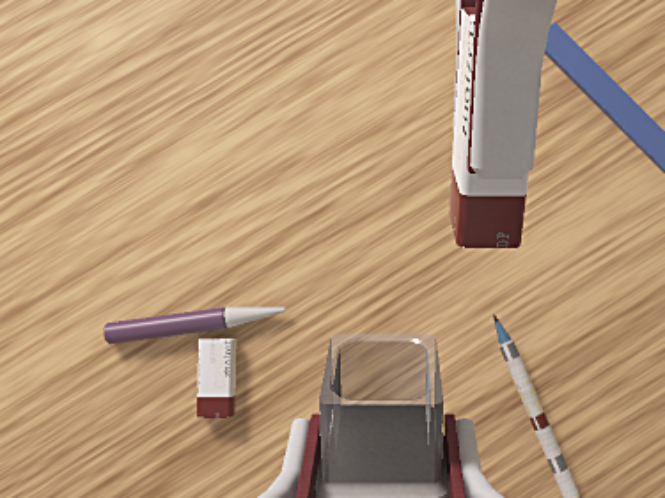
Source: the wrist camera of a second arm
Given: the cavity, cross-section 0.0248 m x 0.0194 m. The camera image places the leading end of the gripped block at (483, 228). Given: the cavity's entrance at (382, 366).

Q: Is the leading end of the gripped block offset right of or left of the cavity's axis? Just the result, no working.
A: right

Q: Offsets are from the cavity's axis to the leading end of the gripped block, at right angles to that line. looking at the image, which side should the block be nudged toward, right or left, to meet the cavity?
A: left

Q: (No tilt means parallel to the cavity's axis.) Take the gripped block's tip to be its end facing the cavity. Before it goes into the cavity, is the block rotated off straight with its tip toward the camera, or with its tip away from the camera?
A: It's rotated with its tip away from the camera.

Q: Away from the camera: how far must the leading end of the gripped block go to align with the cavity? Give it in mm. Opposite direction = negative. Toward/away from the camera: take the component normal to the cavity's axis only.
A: -1.7

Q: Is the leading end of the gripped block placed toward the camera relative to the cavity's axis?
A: no

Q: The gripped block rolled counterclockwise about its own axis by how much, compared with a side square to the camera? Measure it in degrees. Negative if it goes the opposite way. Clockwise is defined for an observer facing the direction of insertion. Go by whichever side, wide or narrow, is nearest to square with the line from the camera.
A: 10
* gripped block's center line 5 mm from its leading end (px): (485, 204)
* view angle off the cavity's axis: 61°
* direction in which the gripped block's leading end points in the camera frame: [-0.02, 0.90, 0.44]
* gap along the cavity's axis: 29.7 mm
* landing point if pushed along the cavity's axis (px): (477, 364)
